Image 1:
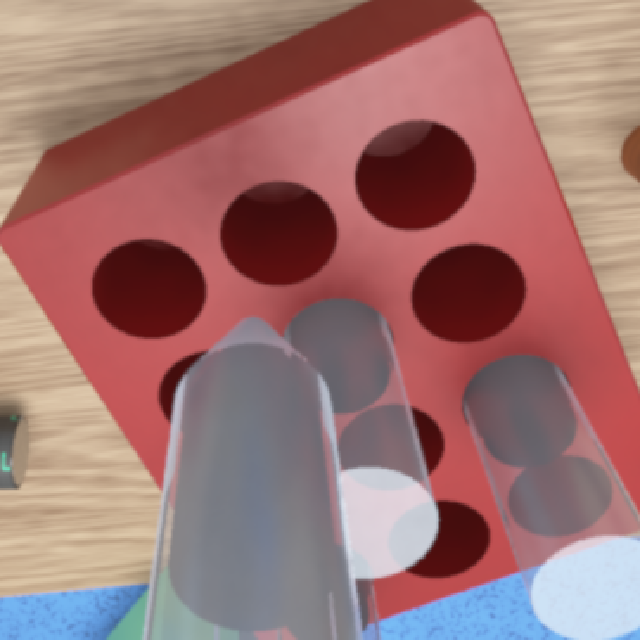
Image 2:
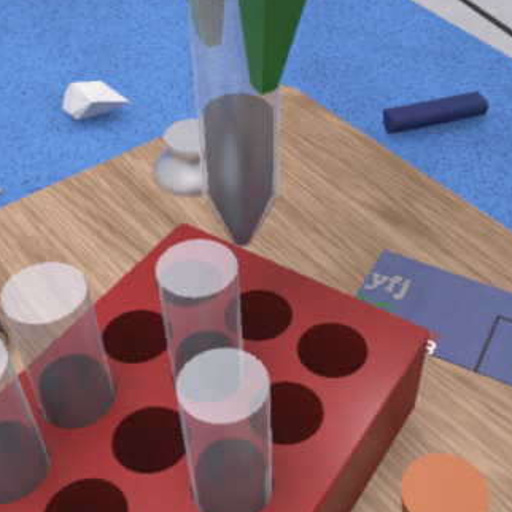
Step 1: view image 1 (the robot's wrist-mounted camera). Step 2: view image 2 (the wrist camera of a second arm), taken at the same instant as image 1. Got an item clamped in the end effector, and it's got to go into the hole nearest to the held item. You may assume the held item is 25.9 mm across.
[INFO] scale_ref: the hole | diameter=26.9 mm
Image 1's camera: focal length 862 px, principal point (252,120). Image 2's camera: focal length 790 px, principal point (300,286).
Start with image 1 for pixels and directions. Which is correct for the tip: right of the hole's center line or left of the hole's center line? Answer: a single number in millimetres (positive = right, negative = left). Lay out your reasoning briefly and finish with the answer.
Tip at (252,331), hole at (278,234)
Gap along the axis ≈ 34.9 mm
Pushed straight in, it lands at (252,243)
Its miss has a component of 26.6 px left
Scale that way ≈ 4.4 px/mm
Offset = 26.6 / 4.4 = 6.0 mm
So: -6.0
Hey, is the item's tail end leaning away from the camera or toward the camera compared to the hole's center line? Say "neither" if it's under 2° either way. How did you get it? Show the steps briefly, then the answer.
Tip at (252,331)
50 mm back along its center line: (252,538)
If it were straight, that would be at (253,544)
The difference has a component of 5.2 px toward the camera
At about 5.7 px/mm, that's 5.2 / 5.7 = 0.9 mm
Its tail end leans asin(0.9 / 50) = 1° that way, so its tip points away from the camera
So: neither
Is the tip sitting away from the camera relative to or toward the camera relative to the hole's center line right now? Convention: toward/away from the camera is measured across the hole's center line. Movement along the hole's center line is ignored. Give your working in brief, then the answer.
Image 1: tip at (252,331), hole at (278,234)
Image 2: tip at (242,242), hole at (258,314)
Let g be the gap along the axis, d the offset away from image 1's camera, and s the offset to the right in image 1
s ≈ -6.1 mm
In image 1 it looks 17.8 mm out along the axis: 0.47 g + 0.88 d + 0.03 s = 17.8
In image 2 it looks 26.3 mm out along the axis: 0.67 g - 0.39 d - 0.63 s = 26.3
Solving: g = 34.6 mm, d = 1.9 mm
So: away
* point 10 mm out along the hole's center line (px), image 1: (280,256)
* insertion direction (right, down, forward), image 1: [0.00, -0.35, 0.94]
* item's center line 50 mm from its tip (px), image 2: (238,125)
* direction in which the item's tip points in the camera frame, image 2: [-0.03, 0.70, 0.71]
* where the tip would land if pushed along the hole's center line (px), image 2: (245,307)
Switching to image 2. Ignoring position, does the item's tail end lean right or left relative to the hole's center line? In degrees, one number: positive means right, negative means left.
+1
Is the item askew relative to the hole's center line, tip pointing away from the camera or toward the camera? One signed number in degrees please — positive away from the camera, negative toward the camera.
-1
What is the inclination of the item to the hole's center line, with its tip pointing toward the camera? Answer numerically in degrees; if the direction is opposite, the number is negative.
+1
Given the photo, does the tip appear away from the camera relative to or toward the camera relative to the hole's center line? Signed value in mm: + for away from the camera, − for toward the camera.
+4.2
